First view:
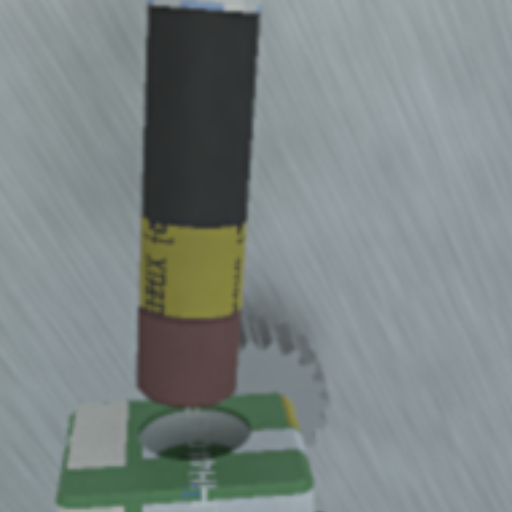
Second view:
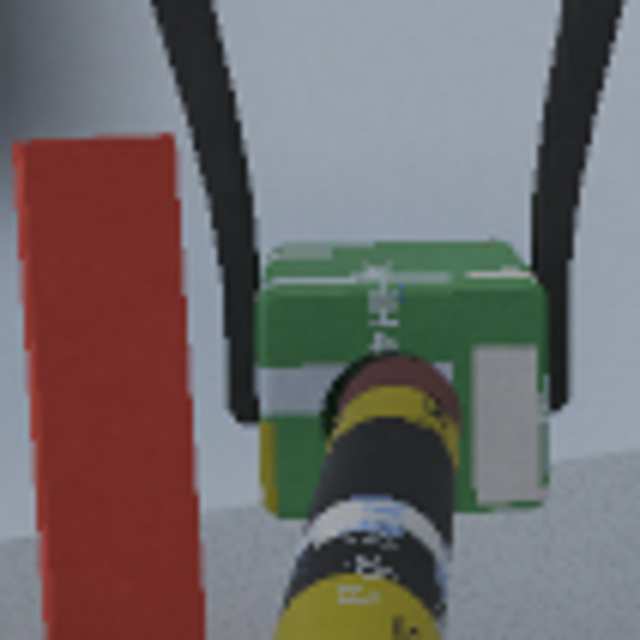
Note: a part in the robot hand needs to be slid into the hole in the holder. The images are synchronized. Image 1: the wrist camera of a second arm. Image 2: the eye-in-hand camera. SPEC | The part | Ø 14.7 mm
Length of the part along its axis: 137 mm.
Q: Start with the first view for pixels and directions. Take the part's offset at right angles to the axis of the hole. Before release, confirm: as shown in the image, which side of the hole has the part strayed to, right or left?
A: Left
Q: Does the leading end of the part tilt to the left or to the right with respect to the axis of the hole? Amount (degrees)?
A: 5° left
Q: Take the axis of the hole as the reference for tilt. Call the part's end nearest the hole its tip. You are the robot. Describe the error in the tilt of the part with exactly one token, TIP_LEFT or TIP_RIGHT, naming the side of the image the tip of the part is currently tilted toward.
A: TIP_LEFT
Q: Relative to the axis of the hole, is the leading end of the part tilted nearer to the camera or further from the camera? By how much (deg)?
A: 5° nearer
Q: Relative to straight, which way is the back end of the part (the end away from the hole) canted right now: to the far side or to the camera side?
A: Far side
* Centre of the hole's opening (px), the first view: [195, 430]
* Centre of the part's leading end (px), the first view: [186, 391]
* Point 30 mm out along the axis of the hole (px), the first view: [186, 243]
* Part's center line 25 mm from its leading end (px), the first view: [194, 224]
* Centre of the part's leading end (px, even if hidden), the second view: [401, 414]
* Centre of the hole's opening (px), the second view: [390, 419]
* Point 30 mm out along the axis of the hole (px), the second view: [398, 474]
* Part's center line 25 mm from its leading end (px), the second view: [389, 478]
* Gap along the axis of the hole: 8 mm
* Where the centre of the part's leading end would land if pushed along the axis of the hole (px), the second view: [398, 401]
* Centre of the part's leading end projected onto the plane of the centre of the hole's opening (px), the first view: [188, 438]
